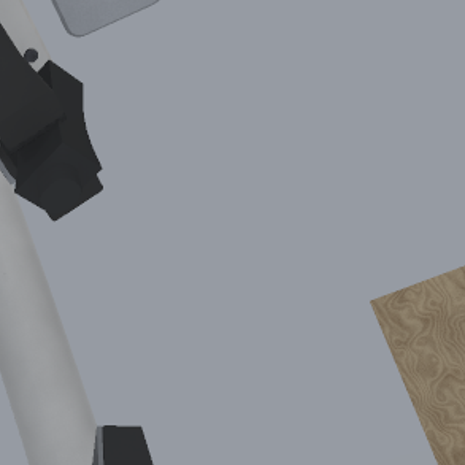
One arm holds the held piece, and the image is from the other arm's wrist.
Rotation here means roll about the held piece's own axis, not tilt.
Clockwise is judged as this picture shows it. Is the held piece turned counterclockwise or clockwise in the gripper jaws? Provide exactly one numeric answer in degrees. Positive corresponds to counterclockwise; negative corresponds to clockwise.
+27
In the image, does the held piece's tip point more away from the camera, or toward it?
Toward
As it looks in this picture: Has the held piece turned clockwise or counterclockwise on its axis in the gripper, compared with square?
Counterclockwise
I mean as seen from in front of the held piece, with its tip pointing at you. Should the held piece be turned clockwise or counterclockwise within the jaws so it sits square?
Clockwise
